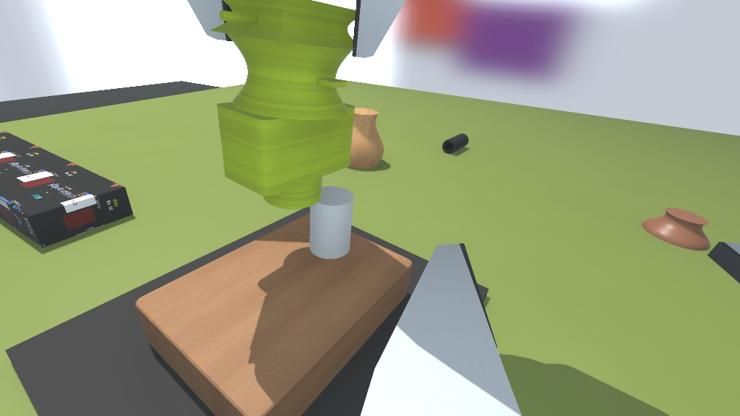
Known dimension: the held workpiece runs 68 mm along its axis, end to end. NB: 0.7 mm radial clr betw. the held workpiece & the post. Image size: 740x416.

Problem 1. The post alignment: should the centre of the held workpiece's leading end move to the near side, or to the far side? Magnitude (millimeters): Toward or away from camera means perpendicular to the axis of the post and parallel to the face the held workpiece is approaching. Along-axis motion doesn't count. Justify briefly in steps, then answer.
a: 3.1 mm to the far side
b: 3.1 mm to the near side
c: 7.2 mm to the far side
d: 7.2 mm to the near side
Lower end at (292, 195), post at (332, 195)
Gap along the axis ≈ 1.1 mm
Pushed straight on, it lands at (292, 197)
Its miss has a component of 3.3 px to the near side
Scale that way ≈ 1.07 px/mm
Offset = 3.3 / 1.07 = 3.1 mm
Answer: a

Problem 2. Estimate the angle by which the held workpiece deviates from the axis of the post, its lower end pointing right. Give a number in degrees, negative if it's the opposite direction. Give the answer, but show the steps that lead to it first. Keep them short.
Lower end at (292, 195)
50 mm back along its center line: (292, 63)
If it were straight, that would be at (289, 63)
The difference has a component of 3.1 px right
At about 3.05 px/mm, that's 3.1 / 3.05 = 1.0 mm
Its back end leans asin(1.0 / 50) = 1° that way, so its lower end points left
Answer: -1

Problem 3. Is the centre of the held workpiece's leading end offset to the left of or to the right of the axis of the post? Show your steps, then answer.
Lower end at (292, 195), post at (332, 195)
Gap along the axis ≈ 1.1 mm
Pushed straight on, it lands at (292, 197)
Its miss has a component of 39.3 px left
Scale that way ≈ 2.4 px/mm
Offset = 39.3 / 2.4 = 16.4 mm
Answer: left
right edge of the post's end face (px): (353, 195)
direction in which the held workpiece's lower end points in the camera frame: [-0.12, 0.87, 0.47]
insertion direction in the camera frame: [-0.10, 0.87, 0.47]
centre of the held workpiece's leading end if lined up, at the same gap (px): (332, 193)
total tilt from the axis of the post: 1°
